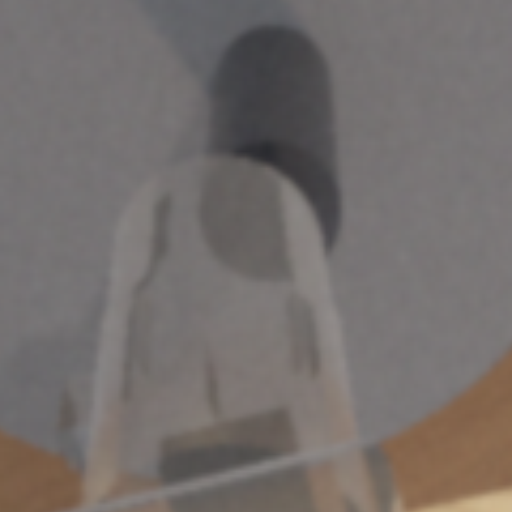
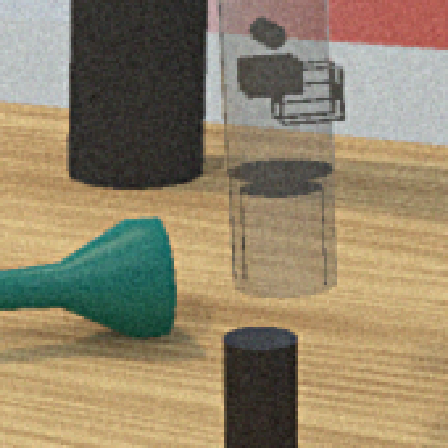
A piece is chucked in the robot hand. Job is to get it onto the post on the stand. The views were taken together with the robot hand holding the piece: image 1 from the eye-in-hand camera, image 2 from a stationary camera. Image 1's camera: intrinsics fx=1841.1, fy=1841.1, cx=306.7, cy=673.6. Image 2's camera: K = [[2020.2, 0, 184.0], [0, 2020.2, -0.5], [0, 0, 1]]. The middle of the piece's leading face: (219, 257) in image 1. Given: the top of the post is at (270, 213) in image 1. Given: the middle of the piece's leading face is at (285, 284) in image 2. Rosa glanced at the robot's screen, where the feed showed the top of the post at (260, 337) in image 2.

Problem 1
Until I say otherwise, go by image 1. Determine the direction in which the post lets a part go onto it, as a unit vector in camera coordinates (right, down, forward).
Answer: [-0.01, -0.53, 0.85]

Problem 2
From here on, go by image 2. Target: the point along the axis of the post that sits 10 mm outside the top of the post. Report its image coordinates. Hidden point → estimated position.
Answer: (259, 292)

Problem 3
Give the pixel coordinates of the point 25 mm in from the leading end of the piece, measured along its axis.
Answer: (280, 169)

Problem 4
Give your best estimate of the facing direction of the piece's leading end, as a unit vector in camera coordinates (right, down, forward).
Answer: [0.05, 0.99, 0.13]

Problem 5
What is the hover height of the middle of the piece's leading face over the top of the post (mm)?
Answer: 11.7

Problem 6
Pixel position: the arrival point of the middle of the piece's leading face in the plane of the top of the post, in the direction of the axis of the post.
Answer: (285, 336)

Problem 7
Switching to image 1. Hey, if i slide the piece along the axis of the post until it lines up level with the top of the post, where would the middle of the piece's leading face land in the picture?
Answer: (222, 222)

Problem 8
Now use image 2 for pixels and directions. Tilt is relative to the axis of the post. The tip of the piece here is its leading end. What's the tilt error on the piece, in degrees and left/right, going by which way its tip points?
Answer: 2.2° right

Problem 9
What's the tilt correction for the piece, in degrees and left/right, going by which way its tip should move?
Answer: 2.2° left

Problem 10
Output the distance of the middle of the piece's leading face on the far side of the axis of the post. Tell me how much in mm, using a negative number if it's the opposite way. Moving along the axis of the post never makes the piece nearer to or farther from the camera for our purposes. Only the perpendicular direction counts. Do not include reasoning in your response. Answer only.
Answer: 0.9

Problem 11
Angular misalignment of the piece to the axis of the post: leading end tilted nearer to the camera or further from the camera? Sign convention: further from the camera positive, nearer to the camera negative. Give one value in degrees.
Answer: -1.1

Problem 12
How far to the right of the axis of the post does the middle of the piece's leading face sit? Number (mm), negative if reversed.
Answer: 5.5

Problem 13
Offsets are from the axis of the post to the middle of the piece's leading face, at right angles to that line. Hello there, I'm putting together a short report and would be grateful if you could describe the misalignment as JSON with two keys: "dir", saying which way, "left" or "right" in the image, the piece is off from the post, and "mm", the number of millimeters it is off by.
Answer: {"dir": "right", "mm": 5.5}
